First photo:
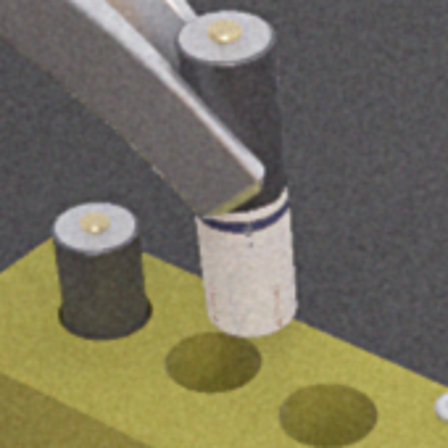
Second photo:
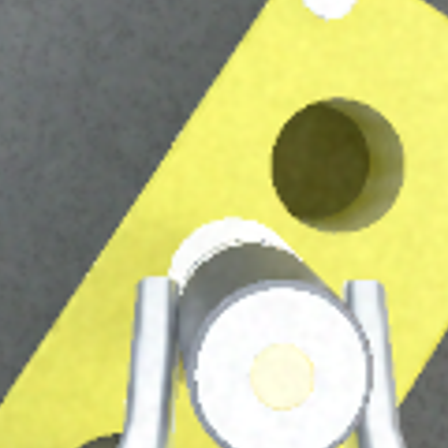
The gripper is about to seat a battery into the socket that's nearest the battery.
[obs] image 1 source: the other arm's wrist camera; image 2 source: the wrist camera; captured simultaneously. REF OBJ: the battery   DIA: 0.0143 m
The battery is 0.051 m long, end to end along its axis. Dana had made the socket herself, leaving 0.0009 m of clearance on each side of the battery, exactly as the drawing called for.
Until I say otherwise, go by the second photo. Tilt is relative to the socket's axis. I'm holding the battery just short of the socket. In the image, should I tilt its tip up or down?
Down
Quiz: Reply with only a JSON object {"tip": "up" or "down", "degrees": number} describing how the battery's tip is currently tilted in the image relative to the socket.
{"tip": "up", "degrees": 2.2}
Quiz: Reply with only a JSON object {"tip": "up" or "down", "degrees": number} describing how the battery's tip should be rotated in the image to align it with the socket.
{"tip": "down", "degrees": 2.2}
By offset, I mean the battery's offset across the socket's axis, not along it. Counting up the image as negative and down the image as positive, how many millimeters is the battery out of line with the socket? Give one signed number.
-7 mm
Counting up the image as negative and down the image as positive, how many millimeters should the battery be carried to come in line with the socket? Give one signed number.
+7 mm
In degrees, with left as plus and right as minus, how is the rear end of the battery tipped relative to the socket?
-2.1°
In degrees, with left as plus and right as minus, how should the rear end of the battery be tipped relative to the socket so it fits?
+2.1°
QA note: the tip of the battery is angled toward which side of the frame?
Left
